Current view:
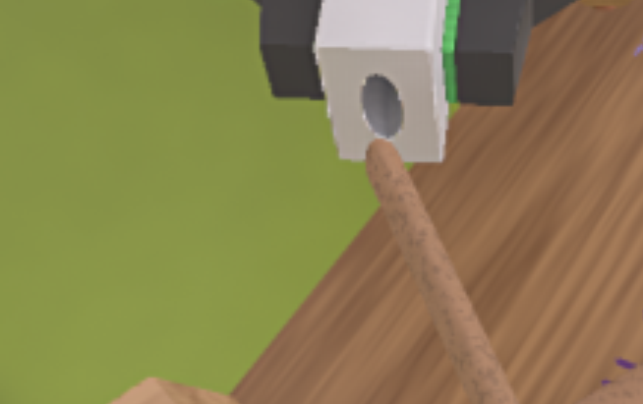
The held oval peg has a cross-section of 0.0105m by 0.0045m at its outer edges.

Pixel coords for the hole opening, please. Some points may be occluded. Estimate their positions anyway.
(382, 108)
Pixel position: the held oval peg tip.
(382, 164)
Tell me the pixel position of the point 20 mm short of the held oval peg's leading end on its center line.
(440, 288)
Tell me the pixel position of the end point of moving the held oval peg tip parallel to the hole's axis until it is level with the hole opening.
(391, 99)
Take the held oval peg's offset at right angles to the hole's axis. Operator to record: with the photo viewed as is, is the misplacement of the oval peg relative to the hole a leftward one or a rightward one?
Rightward
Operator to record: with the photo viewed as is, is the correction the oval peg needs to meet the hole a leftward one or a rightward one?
Leftward
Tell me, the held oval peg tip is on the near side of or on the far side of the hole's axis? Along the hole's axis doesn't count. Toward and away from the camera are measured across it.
near side
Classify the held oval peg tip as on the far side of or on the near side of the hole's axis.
near side
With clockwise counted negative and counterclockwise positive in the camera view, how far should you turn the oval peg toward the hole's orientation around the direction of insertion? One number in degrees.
-5°
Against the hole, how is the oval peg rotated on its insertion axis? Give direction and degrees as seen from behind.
Anticlockwise 5°
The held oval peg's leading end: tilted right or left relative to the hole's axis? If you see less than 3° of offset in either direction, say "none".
left
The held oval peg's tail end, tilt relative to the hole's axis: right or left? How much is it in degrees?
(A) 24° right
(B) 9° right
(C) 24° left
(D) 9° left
A
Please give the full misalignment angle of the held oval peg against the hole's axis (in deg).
25
